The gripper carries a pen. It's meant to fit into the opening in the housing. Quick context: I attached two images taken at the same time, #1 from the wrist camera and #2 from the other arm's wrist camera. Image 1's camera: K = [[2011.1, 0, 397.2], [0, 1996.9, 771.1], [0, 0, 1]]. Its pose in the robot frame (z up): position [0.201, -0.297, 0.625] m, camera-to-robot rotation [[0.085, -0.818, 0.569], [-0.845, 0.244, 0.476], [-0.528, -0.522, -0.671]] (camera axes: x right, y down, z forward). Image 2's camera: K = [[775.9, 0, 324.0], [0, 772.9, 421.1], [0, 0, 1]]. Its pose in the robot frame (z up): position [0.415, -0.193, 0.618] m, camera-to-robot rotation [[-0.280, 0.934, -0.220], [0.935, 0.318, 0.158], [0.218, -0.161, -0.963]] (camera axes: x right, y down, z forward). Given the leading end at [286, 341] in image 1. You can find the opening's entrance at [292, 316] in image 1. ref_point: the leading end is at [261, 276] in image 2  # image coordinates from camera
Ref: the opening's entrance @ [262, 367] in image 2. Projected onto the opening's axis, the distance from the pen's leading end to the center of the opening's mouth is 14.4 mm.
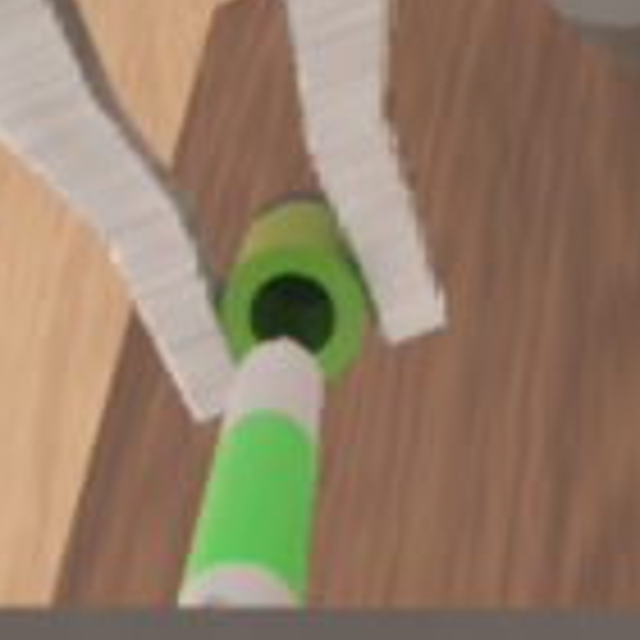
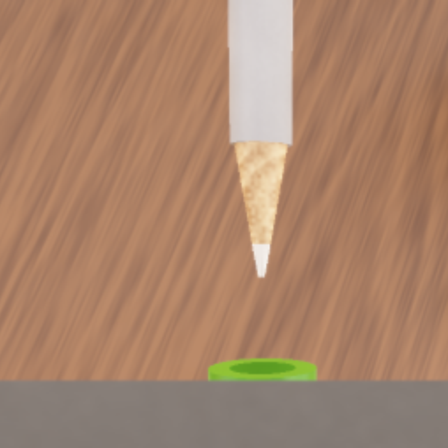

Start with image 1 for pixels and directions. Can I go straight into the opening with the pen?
Yes. It's lined up and straight, so slide it straight in.
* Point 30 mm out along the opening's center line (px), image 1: [281, 370]
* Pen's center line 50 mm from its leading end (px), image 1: [264, 470]
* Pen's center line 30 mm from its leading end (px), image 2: [260, 68]
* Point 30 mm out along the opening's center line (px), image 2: [258, 170]
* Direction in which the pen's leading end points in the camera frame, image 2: [-0.02, 0.97, 0.22]
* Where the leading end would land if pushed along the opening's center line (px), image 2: [263, 367]
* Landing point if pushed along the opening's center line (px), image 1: [291, 317]
